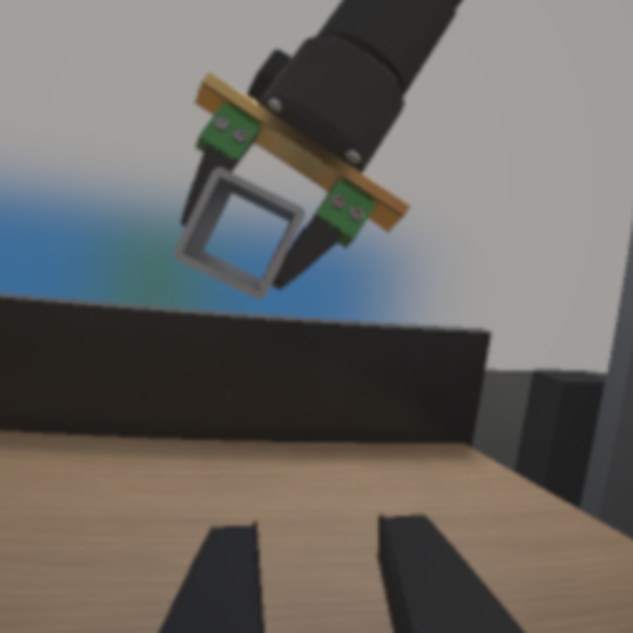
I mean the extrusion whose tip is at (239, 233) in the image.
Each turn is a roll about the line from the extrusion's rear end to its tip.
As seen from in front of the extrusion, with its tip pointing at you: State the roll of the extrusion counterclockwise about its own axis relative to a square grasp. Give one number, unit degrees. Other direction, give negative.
+7.5

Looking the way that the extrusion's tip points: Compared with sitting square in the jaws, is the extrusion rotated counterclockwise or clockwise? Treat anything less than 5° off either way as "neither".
Clockwise

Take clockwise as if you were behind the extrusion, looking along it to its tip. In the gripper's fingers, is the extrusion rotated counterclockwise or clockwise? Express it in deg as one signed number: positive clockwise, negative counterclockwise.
+7.5

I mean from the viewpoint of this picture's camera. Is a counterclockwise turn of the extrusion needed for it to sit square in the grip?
No
